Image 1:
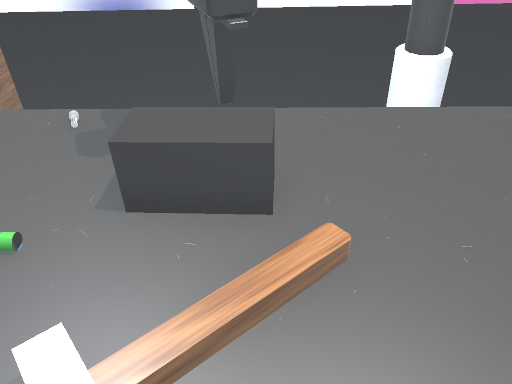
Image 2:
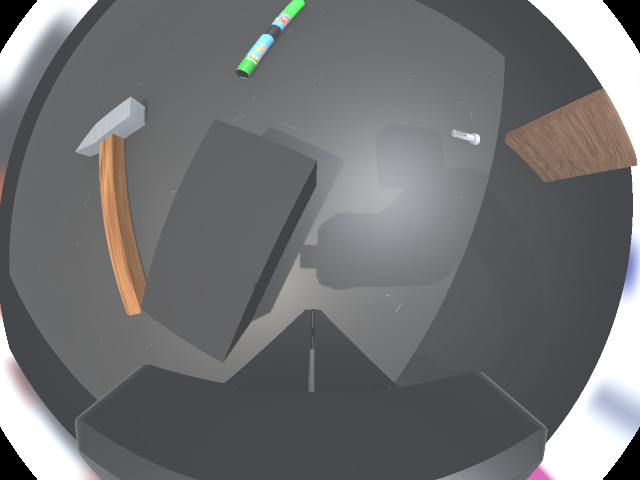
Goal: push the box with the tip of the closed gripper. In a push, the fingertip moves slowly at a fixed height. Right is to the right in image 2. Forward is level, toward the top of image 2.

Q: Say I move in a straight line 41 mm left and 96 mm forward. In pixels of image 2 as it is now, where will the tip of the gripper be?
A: [247, 166]

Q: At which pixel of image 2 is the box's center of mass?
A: [231, 241]

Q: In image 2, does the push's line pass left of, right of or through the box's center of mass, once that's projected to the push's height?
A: Right of it

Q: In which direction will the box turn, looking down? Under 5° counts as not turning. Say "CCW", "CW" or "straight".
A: CCW

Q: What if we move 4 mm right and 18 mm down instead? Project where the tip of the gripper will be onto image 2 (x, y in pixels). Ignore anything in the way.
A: [318, 310]

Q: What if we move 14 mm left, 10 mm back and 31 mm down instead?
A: [294, 317]

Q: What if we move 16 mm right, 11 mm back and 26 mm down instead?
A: [334, 319]

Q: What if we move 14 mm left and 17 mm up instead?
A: [288, 330]
